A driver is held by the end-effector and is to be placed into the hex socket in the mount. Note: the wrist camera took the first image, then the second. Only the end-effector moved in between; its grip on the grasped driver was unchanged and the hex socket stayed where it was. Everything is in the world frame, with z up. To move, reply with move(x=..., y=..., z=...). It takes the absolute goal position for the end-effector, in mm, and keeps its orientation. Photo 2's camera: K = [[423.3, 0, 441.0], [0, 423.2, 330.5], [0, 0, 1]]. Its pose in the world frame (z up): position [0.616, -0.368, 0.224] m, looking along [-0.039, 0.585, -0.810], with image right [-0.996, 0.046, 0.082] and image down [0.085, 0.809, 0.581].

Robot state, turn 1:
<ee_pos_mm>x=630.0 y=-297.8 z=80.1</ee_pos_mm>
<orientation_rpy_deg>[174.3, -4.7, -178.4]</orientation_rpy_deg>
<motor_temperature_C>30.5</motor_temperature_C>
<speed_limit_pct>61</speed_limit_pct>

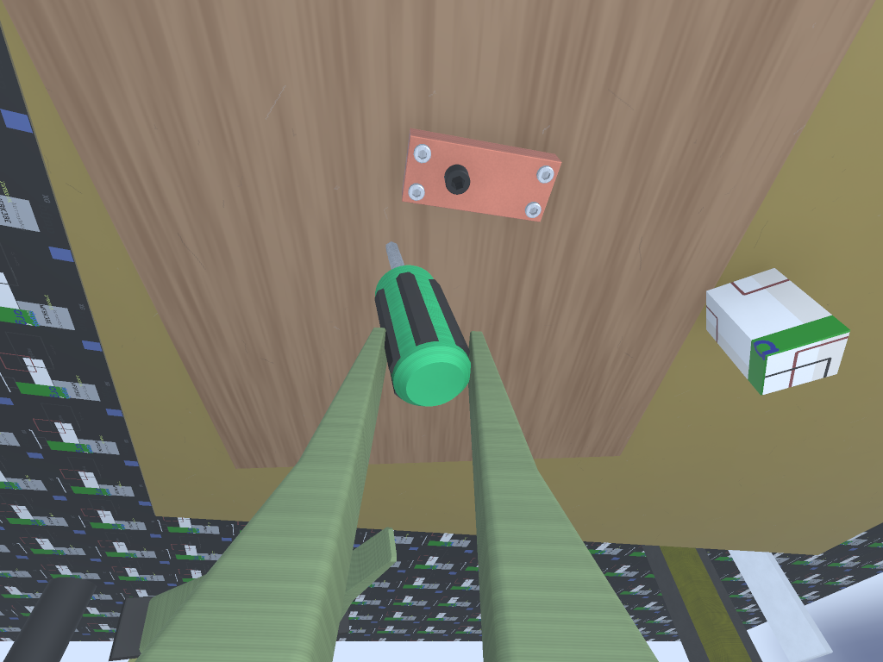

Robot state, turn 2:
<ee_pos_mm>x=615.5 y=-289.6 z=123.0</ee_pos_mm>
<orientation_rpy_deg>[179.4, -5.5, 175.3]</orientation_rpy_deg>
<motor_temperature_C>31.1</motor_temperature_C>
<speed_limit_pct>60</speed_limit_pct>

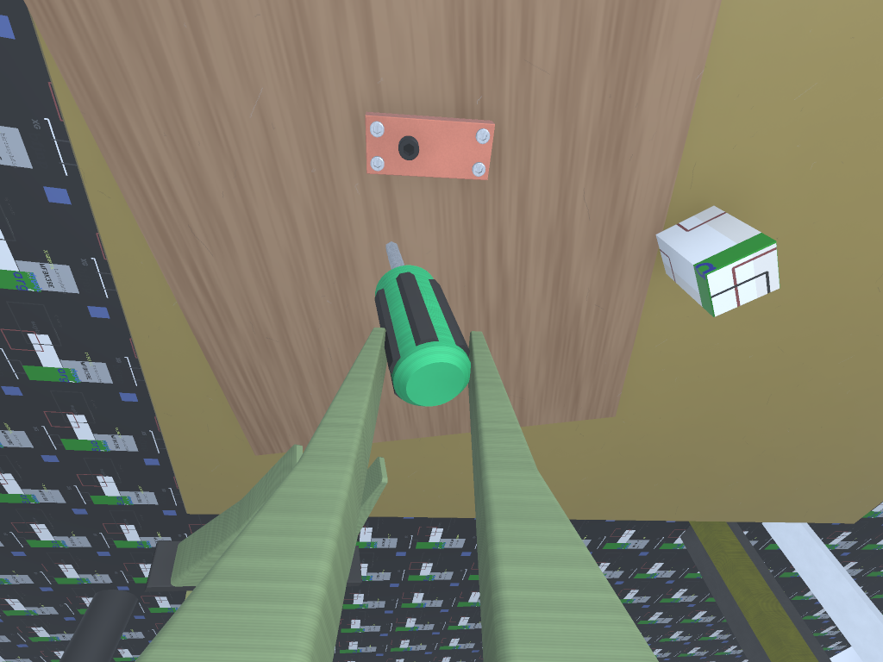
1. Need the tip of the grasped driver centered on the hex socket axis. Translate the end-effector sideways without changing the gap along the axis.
move(x=604.4, y=-318.5, z=123.0)
